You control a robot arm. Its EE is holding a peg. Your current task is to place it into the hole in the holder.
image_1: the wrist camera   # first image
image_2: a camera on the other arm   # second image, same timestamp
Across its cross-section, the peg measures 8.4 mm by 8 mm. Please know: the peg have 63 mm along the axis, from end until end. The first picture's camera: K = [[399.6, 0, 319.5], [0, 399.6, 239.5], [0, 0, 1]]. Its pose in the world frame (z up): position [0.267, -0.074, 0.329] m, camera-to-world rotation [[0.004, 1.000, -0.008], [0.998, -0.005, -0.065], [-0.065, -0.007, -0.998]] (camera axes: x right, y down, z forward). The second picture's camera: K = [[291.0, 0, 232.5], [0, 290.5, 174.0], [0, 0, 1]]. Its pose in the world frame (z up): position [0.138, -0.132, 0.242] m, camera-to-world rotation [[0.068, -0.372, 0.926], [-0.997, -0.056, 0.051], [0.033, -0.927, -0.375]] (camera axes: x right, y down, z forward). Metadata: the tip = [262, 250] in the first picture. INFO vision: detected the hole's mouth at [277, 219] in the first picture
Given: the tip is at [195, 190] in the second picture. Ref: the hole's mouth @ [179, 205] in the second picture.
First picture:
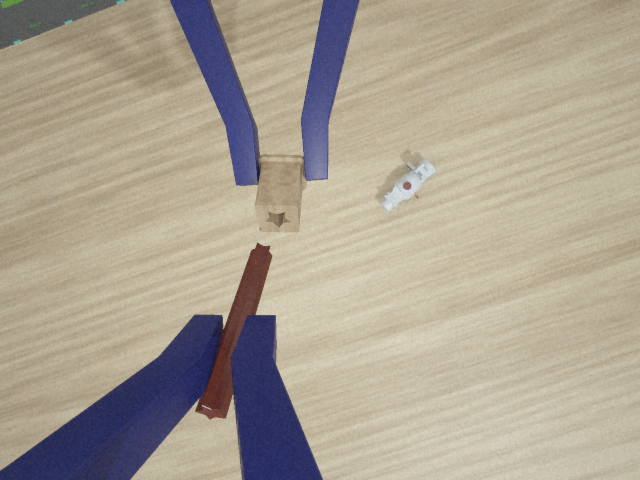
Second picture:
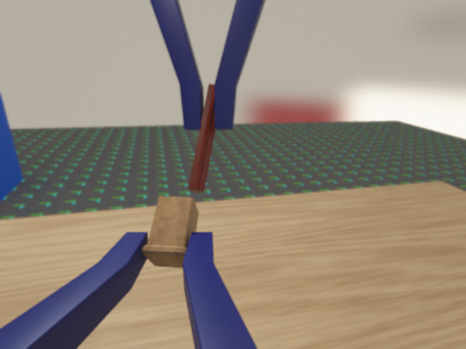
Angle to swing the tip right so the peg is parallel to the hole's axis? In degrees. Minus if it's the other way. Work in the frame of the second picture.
0.8
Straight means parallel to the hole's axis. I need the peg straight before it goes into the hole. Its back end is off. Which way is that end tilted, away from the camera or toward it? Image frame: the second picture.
Toward the camera.
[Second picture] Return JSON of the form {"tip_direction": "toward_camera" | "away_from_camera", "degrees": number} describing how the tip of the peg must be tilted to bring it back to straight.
{"tip_direction": "toward_camera", "degrees": 13.7}
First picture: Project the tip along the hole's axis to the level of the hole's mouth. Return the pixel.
[265, 226]
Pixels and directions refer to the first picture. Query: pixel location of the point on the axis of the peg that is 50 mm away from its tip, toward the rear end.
[224, 368]
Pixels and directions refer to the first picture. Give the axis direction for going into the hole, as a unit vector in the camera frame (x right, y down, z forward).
[0.03, -0.82, 0.58]
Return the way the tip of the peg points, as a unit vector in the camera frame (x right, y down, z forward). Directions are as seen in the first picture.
[0.11, -0.66, 0.74]
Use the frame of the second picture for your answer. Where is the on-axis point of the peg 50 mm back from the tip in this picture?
[211, 106]
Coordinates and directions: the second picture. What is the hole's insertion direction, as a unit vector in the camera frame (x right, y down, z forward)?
[-0.07, 0.83, -0.55]
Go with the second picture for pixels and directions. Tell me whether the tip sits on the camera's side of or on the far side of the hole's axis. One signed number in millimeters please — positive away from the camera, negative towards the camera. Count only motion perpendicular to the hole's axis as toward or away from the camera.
3.3
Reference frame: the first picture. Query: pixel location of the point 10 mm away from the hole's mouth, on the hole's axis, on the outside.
[275, 240]
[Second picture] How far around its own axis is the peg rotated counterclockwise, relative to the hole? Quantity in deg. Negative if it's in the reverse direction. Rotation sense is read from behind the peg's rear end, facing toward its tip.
-13.3
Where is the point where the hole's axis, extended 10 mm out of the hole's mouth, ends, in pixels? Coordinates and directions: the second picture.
[183, 187]
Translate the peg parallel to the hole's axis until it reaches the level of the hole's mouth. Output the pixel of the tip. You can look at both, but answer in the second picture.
[192, 210]
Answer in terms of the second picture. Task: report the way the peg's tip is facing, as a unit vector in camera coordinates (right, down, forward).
[-0.14, 0.93, -0.34]
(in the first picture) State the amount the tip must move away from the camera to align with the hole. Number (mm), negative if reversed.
-5.8
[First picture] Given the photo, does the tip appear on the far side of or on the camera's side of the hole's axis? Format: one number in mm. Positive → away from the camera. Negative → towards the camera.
5.8
